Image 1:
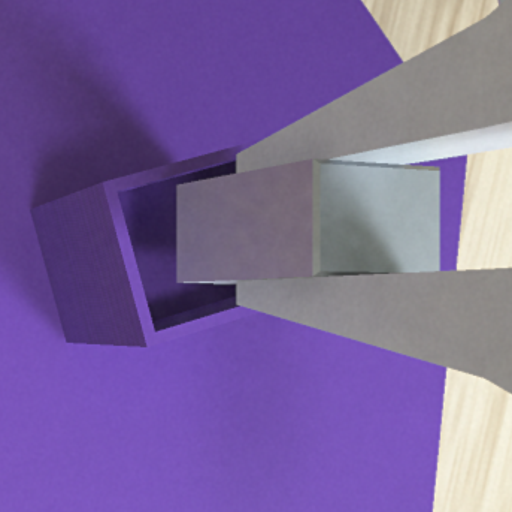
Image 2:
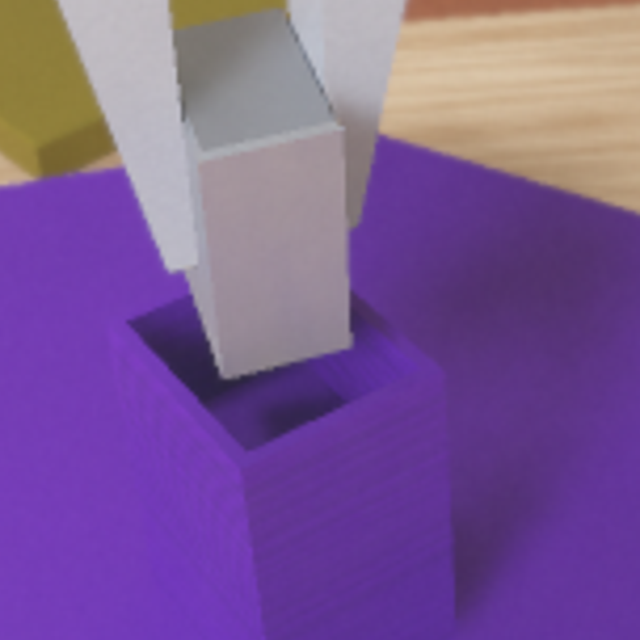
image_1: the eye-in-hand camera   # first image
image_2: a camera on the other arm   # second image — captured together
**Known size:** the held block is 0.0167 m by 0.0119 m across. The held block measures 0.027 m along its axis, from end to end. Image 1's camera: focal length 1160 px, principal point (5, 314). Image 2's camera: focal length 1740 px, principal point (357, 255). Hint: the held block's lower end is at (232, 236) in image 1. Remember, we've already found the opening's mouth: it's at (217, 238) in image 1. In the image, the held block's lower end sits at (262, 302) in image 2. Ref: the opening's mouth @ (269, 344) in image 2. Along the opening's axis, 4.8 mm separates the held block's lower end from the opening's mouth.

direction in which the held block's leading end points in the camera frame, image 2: [0.02, 0.70, 0.71]

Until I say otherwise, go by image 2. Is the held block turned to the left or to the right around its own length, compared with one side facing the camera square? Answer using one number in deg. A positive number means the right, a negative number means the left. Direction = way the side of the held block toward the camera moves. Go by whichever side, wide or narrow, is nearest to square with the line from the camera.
+12
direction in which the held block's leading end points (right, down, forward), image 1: [-0.39, 0.00, 0.92]
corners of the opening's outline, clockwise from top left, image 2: (125, 321), (288, 251), (420, 368), (246, 452)
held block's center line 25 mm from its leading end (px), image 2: (244, 95)
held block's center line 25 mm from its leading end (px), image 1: (367, 221)
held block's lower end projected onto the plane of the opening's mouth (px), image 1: (216, 238)

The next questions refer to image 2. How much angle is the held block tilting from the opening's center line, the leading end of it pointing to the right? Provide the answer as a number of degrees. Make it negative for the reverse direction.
-1

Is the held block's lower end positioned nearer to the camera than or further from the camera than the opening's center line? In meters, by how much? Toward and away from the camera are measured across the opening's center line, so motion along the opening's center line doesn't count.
further, 0.0002 m

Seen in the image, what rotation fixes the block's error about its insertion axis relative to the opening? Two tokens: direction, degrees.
anticlockwise 16

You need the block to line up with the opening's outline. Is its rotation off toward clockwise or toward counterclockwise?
It's off toward clockwise.
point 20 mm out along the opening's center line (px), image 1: (291, 225)

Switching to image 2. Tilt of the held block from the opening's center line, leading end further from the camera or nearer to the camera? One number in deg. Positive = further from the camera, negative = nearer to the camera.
+9

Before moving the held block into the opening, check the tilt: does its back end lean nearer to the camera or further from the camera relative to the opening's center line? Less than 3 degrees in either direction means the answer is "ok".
nearer
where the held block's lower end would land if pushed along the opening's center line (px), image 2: (267, 343)

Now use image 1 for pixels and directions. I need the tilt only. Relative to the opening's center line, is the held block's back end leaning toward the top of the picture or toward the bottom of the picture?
down

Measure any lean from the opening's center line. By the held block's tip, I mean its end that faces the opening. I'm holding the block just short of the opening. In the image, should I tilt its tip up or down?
Down
